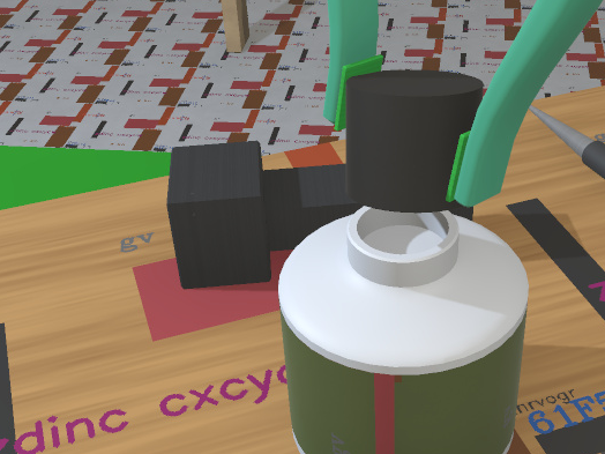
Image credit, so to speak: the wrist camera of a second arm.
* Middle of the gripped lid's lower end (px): (411, 192)
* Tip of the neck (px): (402, 226)
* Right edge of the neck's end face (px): (456, 226)
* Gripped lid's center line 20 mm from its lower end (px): (413, 122)
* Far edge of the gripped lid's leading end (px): (411, 173)
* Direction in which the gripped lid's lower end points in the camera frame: [0.00, 0.93, 0.37]
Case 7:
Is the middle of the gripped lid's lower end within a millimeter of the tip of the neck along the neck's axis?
No
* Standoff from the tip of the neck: 12.6 mm
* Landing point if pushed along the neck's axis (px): (411, 228)
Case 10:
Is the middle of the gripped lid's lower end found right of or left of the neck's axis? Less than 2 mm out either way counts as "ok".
Right
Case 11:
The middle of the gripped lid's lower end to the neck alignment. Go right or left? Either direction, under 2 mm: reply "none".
Left
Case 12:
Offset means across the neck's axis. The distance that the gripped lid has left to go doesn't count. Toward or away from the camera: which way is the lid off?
Toward the camera
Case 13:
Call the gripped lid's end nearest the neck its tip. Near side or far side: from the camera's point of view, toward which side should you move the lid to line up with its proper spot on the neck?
Far side
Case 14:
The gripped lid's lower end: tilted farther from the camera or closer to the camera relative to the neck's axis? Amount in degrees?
16° closer
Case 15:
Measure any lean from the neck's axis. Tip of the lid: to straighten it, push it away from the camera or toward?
Away
